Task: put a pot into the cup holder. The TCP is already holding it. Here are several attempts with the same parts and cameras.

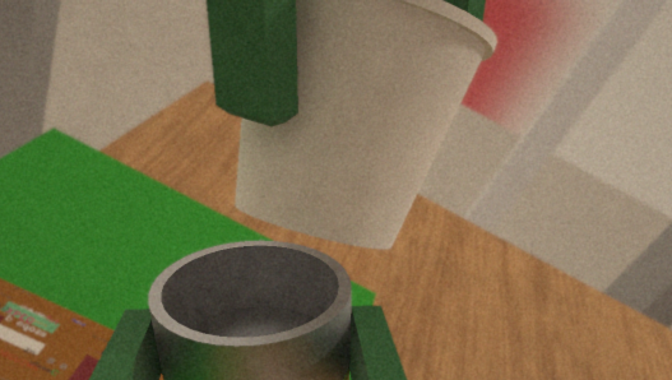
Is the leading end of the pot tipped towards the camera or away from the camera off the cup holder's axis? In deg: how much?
17.1° towards
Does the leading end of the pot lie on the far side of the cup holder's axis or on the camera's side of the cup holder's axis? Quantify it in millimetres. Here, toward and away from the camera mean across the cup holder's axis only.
10 mm to the far side
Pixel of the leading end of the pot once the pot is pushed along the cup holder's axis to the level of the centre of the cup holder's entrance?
(314, 260)

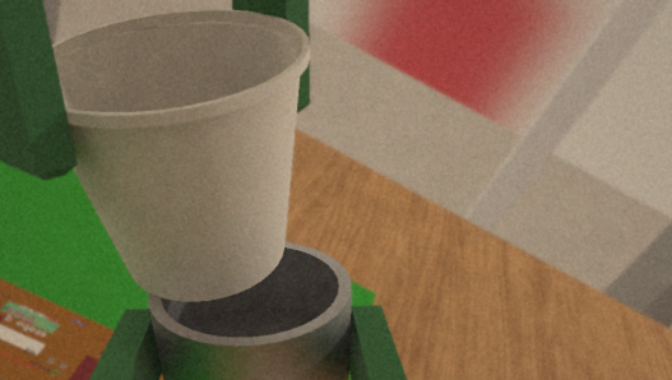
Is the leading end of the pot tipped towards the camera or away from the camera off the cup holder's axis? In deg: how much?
8.8° away
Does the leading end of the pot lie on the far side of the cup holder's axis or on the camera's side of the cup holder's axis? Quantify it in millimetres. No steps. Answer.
12 mm to the far side
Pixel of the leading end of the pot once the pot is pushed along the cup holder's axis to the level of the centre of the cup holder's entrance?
(208, 261)

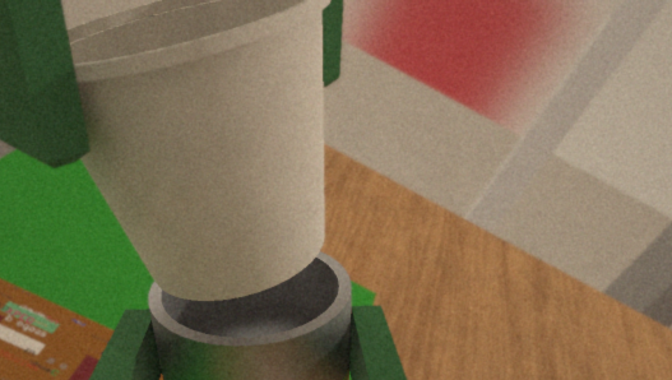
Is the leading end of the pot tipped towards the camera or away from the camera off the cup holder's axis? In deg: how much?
1.9° away
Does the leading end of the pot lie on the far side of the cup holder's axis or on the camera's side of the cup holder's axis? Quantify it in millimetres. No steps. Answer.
2 mm to the camera's side
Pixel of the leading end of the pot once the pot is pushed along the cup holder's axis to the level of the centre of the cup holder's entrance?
(241, 290)

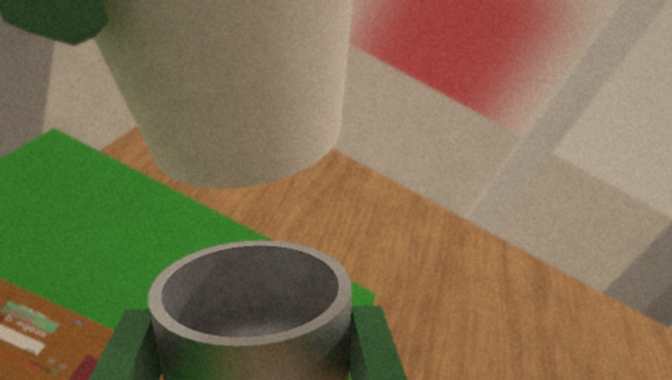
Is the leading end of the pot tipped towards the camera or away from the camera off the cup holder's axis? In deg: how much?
10.5° away
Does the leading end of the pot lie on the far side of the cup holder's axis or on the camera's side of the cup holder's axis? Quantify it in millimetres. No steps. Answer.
2 mm to the far side
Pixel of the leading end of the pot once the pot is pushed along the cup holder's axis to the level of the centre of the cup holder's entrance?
(257, 280)

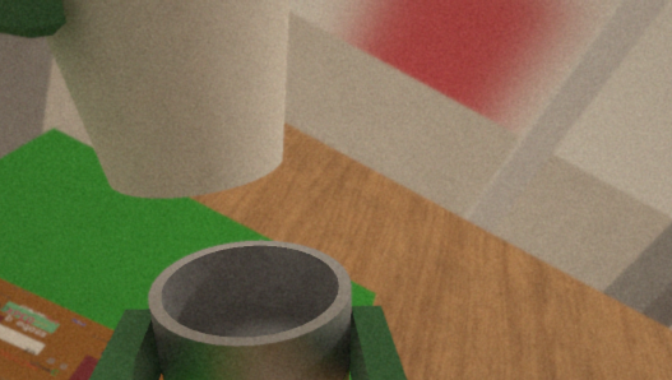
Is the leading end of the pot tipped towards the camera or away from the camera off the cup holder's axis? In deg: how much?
1.8° towards
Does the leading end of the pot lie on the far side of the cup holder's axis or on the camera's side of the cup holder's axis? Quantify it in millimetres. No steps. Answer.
10 mm to the far side
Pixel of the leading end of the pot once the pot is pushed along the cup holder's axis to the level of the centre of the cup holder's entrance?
(209, 267)

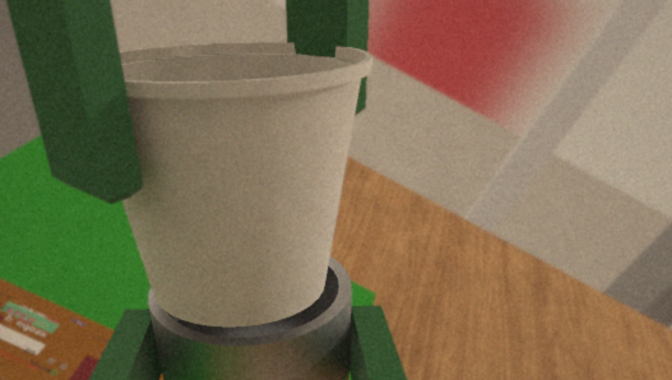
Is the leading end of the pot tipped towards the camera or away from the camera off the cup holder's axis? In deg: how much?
3.1° towards
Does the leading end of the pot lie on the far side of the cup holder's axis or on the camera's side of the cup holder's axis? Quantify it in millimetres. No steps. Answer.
2 mm to the camera's side
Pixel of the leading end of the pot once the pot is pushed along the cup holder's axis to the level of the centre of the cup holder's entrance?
(240, 291)
